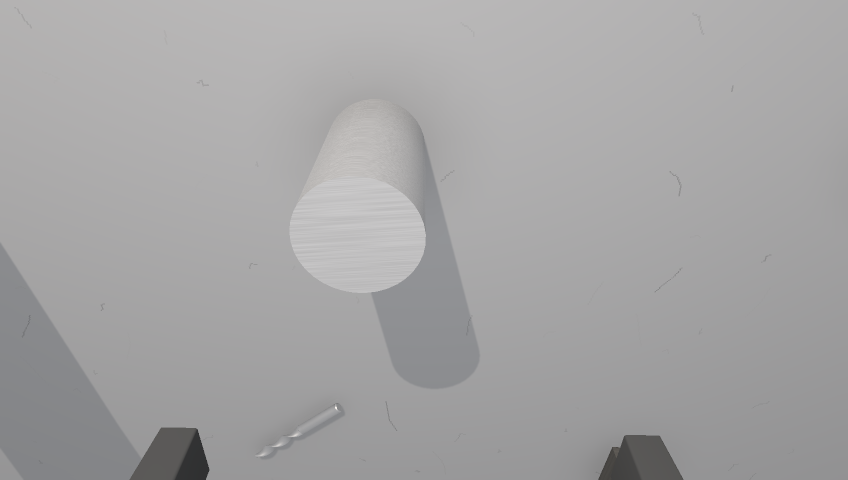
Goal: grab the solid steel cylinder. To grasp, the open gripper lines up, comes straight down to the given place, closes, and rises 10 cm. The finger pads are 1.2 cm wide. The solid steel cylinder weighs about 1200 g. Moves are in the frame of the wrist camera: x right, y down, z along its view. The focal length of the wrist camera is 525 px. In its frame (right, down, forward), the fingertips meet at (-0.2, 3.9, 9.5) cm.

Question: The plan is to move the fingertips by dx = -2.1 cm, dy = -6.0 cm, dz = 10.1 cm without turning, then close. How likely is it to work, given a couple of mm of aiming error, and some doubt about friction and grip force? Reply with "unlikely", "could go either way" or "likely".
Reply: could go either way

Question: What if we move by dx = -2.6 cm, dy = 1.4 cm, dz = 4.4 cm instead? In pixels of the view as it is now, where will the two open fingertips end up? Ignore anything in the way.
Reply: (175, 437) and (459, 442)
